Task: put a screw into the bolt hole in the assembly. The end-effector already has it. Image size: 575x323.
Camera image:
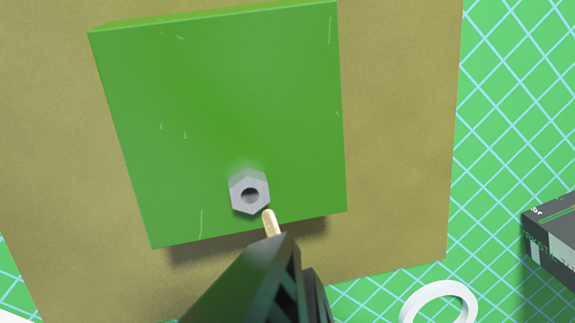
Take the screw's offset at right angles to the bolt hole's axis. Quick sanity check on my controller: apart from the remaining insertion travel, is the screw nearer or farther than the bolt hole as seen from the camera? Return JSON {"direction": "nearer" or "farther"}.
{"direction": "farther"}
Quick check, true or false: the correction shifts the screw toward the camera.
True
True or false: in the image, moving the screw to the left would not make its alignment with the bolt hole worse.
True
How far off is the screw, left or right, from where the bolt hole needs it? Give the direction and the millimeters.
2.9 mm right
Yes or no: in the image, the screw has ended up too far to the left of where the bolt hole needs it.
No
